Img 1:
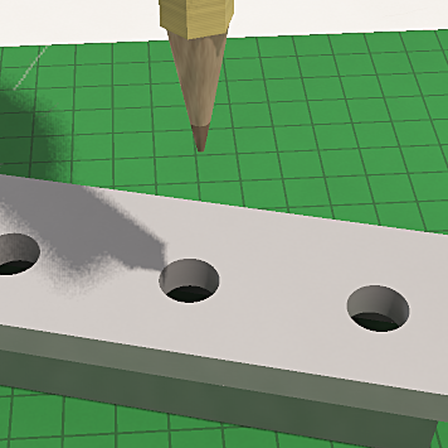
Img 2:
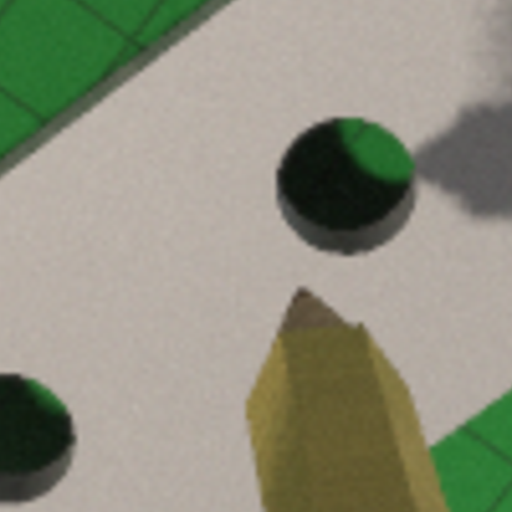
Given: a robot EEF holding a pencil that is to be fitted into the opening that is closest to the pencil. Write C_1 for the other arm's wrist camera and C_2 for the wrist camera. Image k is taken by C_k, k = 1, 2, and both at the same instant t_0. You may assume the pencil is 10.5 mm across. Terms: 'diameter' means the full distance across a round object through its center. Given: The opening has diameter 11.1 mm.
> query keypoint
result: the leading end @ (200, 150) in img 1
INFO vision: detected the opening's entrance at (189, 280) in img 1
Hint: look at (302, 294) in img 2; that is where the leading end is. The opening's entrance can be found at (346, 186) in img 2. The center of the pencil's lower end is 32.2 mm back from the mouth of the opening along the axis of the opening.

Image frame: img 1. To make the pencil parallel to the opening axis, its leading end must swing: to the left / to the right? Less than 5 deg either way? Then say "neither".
neither
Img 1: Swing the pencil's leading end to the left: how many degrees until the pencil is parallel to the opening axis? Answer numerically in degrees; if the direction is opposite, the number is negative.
1
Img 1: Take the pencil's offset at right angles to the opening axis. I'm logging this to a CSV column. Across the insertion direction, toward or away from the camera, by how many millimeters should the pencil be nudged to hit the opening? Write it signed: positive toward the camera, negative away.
-3.3
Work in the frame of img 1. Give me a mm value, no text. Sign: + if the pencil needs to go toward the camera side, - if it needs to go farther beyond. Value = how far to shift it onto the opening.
-3.3
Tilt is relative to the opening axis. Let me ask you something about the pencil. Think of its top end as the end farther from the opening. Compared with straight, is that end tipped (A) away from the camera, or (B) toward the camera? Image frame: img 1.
A
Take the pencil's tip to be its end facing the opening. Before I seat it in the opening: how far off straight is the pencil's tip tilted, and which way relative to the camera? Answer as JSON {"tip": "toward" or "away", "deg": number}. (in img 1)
{"tip": "toward", "deg": 3}
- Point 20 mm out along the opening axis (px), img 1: (188, 196)
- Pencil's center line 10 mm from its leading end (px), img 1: (199, 92)
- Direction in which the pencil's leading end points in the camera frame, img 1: [0.03, 0.69, 0.73]
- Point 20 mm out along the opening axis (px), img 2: (353, 255)
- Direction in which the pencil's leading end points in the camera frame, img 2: [-0.09, -0.36, 0.93]
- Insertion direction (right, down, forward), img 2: [-0.03, -0.34, 0.94]
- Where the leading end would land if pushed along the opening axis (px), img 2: (297, 178)
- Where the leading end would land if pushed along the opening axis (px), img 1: (200, 293)
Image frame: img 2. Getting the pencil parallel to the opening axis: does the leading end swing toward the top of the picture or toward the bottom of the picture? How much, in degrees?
1 deg down
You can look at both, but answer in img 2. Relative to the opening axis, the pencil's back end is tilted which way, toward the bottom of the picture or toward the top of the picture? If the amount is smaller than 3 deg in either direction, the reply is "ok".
ok
